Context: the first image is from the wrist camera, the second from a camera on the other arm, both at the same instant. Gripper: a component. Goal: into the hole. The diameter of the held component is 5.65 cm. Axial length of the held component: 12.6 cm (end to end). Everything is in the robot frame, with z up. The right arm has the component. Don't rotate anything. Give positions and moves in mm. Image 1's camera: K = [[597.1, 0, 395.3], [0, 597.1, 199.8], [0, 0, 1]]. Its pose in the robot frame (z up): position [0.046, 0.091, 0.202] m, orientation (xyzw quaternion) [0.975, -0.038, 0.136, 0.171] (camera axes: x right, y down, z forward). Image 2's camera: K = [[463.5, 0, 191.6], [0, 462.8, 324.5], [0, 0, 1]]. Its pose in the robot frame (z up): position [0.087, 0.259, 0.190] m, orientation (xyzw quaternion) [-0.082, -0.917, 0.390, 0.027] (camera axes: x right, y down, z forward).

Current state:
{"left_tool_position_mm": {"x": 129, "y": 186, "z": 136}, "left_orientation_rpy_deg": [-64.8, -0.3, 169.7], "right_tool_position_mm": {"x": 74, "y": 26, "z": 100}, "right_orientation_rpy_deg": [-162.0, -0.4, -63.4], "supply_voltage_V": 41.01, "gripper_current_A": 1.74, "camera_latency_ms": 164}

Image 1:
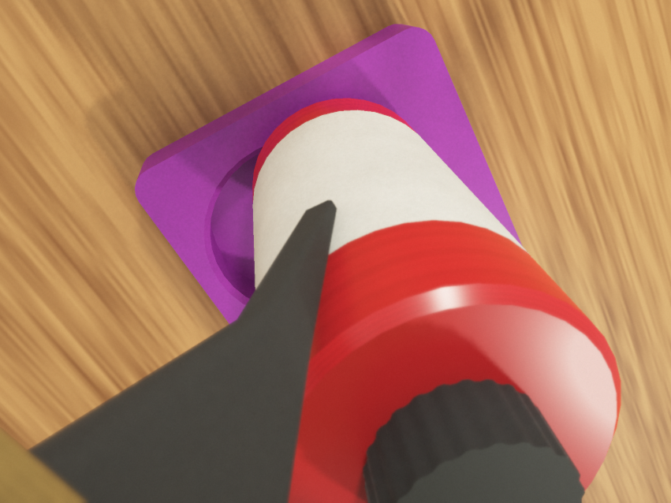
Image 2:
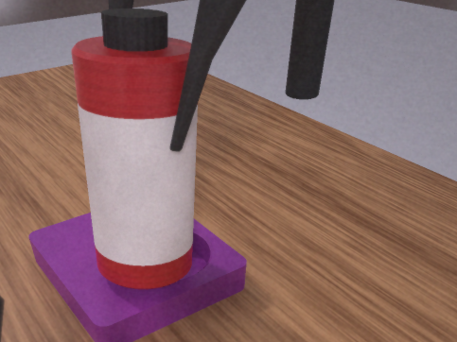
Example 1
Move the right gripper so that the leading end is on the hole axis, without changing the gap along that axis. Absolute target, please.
{"x": 61, "y": 10, "z": 100}
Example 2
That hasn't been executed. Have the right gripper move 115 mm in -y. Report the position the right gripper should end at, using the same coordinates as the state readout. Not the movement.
{"x": 74, "y": -89, "z": 100}
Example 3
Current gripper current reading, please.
1.74 A
